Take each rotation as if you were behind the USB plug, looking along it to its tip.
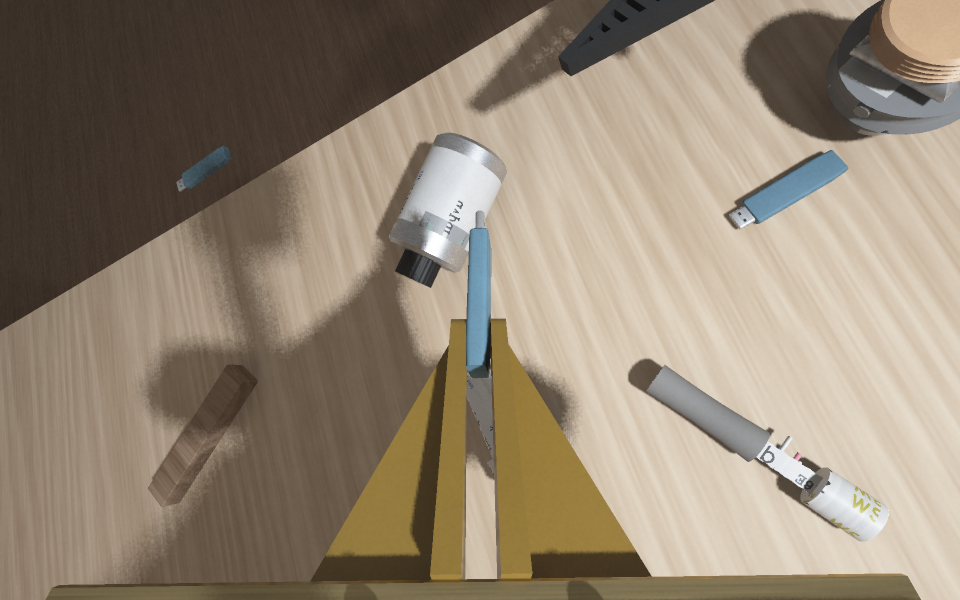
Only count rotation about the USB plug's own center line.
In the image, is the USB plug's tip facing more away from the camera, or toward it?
Away
